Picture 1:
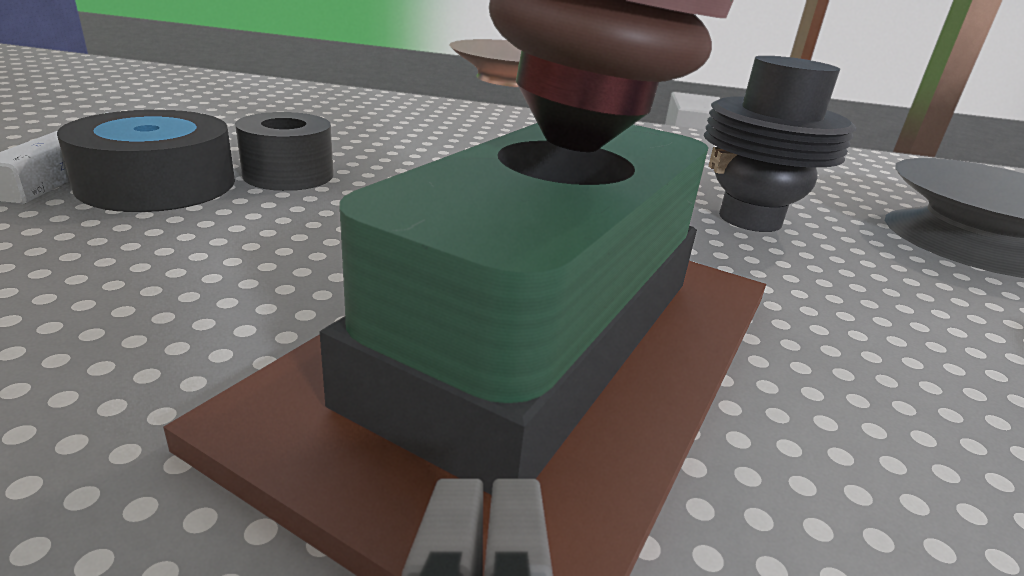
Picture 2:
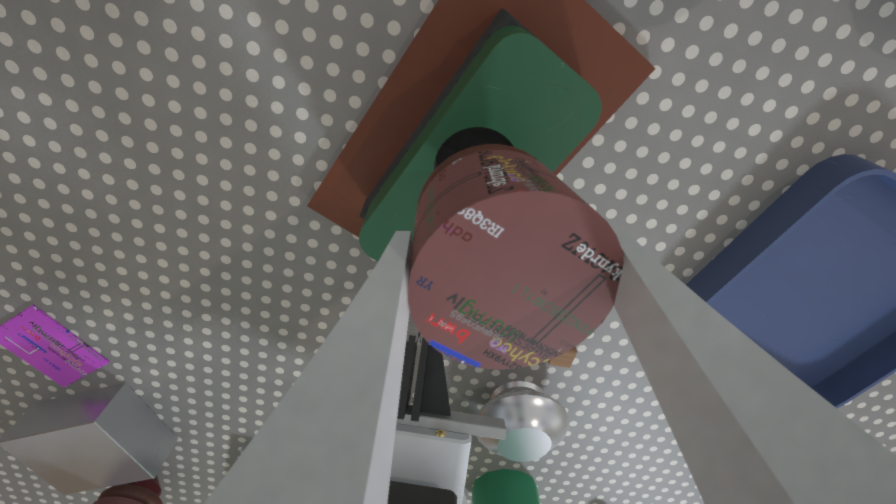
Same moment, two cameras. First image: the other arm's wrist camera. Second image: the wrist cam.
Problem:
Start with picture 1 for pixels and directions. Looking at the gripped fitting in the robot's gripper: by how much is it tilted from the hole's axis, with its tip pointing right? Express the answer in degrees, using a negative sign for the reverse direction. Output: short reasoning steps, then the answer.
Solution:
Tip at (571, 143)
20 mm back along its center line: (595, 45)
If it were straight, that would be at (585, 44)
The difference has a component of 10.1 px right
At about 5.04 px/mm, that's 10.1 / 5.04 = 2.0 mm
Its back end leans asin(2.0 / 20) = 6° that way, so its tip points left
Answer: -6
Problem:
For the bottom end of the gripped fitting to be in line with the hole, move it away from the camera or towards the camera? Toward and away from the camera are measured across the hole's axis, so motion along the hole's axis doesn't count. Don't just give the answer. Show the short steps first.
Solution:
Picture 1: tip at (571, 143), hole at (566, 160)
Picture 2: tip at (476, 184), hole at (476, 169)
Let g be the gap along the axis, d the offset away from picture 1's camera, and s the offset to the right in picture 1
s ≈ 0.7 mm
In picture 1 it looks 3.8 mm out along the axis: 0.96 g + 0.29 d = 3.8
In picture 2 it looks 5.0 mm out along the axis: 0.36 g - 0.86 d + 0.35 s = 5.0
Solving: g = 5.0 mm, d = -3.4 mm
Answer: away
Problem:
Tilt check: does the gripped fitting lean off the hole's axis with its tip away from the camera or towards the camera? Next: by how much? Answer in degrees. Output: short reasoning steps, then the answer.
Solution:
Tip at (571, 143)
20 mm back along its center line: (595, 45)
If it were straight, that would be at (585, 44)
The difference has a component of 0.3 px away from the camera
At about 0.67 px/mm, that's 0.3 / 0.67 = 0.4 mm
Its back end leans asin(0.4 / 20) = 1° that way, so its tip points towards the camera
Answer: towards, 1°
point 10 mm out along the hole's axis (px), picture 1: (572, 115)
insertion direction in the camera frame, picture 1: [-0.09, 0.87, 0.49]
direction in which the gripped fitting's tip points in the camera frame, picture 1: [-0.19, 0.86, 0.47]
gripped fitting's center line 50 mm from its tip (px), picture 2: (505, 260)
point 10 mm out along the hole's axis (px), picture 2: (477, 180)
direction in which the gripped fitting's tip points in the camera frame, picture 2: [-0.10, -0.52, 0.85]
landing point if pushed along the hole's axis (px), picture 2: (475, 178)
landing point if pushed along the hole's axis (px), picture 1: (568, 165)
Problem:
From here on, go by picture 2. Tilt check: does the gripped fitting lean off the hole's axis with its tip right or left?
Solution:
left
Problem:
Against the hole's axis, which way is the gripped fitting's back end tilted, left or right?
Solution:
right
